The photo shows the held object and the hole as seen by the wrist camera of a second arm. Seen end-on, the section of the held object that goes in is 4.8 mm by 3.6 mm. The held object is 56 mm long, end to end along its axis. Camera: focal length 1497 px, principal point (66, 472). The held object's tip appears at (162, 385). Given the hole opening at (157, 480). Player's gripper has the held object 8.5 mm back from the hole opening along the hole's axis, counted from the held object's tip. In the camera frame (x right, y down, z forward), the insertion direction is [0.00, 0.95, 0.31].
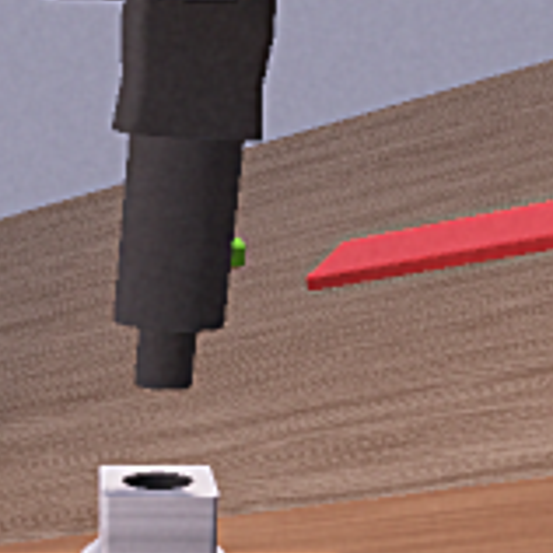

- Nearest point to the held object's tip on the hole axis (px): (159, 381)

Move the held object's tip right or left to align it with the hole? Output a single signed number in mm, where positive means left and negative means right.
0
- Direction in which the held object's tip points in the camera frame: [-0.08, 0.95, 0.29]
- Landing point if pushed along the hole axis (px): (160, 485)
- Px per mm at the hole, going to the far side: 3.8

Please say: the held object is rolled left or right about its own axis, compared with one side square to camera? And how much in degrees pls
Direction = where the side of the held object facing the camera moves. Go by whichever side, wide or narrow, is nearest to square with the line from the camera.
Can't tell exactly from this view: somewhere between 5° right and 32° right. A closer look or another angle would help.

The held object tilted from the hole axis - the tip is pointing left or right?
Left
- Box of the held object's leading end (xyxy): [133, 380, 191, 391]
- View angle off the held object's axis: 76°

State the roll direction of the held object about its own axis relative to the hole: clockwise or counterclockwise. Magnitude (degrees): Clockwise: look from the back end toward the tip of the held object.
Unclear from this view: probably between 10° counterclockwise and 38° counterclockwise. I'd look again from closer, or from another side.
